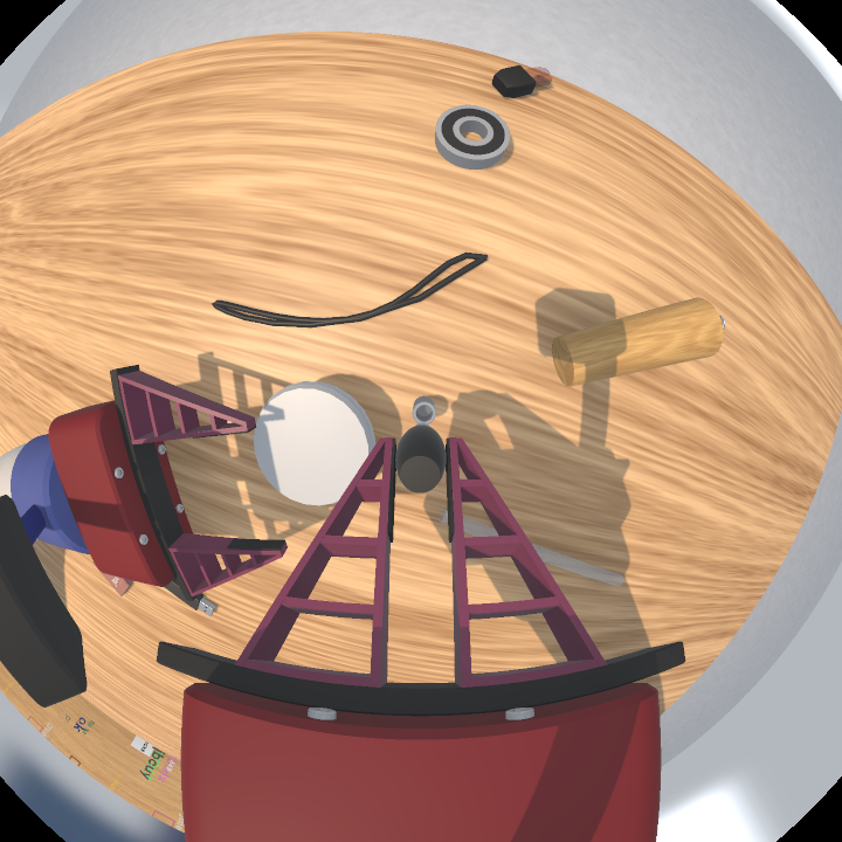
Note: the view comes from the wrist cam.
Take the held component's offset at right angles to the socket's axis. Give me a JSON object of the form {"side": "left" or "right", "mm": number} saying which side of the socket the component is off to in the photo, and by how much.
{"side": "left", "mm": 1.0}

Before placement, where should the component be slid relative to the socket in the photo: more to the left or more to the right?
It should be slid more to the right.

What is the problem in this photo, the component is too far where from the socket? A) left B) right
A

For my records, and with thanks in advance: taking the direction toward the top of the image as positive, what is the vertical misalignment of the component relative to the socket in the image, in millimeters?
-1.6 mm

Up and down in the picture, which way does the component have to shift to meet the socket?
Up
